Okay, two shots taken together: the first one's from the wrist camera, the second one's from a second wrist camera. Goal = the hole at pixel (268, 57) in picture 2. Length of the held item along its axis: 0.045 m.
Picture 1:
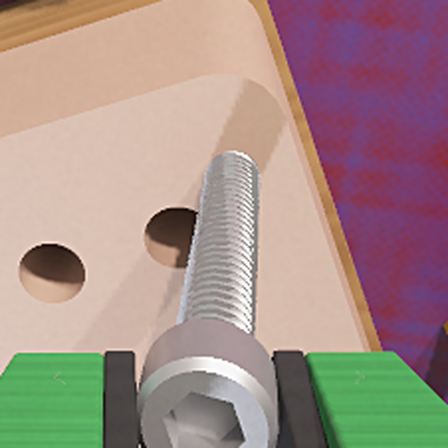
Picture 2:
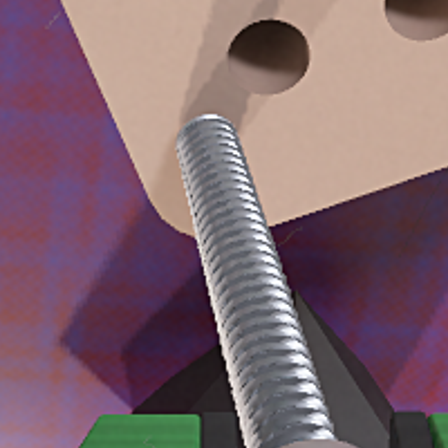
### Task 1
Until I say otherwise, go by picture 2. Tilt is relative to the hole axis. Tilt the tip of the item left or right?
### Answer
Right

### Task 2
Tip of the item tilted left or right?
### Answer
Left

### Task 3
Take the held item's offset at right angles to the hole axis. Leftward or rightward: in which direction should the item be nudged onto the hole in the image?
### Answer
Rightward

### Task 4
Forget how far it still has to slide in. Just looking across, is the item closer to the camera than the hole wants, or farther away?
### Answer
farther away

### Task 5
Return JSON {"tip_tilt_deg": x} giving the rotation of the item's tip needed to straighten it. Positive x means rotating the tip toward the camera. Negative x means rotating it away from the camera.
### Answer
{"tip_tilt_deg": -5.7}

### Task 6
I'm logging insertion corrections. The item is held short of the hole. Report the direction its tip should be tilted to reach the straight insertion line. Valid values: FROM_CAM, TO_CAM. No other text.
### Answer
FROM_CAM

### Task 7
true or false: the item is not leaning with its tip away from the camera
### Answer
true
